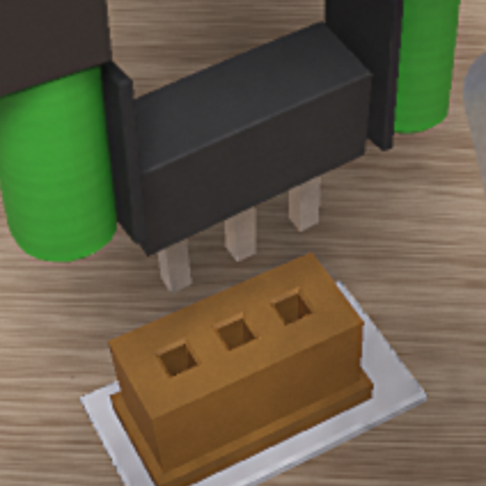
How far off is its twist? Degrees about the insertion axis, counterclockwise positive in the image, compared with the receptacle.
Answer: +2
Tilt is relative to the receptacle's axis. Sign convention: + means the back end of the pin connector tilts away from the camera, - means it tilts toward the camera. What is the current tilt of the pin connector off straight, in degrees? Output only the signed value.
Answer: -4
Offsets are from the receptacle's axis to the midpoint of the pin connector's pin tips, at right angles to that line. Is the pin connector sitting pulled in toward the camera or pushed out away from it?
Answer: Pulled in toward the camera, 4 mm.
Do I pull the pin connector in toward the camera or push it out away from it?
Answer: Push it out away from the camera, 4 mm.
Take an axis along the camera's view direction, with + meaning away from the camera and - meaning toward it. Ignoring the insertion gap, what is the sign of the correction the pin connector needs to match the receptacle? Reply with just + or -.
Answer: +
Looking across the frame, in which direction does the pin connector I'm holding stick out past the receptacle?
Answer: To the right.
